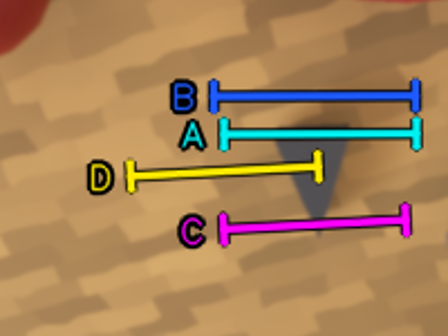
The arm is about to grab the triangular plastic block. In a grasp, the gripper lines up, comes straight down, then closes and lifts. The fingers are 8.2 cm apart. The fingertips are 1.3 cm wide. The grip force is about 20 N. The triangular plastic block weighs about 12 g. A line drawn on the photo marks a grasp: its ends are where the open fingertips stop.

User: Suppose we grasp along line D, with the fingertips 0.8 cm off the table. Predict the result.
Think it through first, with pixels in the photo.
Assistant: Open fingertips: (130, 176) and (318, 166)
Way in: a finger hits the triangular plastic block at (319, 161).
Answer: A finger hits the triangular plastic block on the way in.
